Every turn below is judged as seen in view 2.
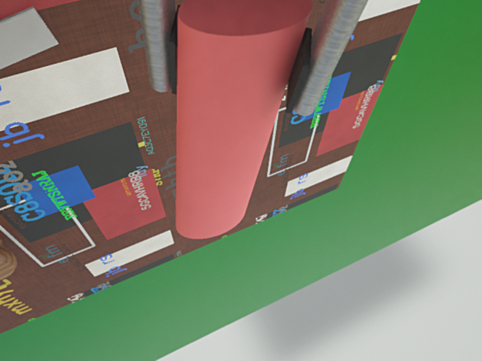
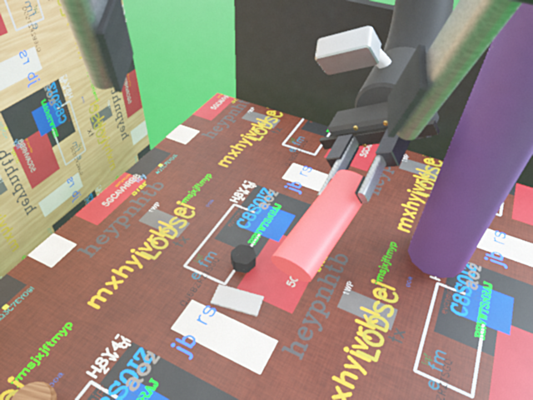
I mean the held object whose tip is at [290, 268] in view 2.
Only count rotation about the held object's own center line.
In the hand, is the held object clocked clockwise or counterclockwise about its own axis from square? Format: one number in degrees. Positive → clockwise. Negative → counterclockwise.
32
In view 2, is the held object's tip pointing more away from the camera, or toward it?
Toward
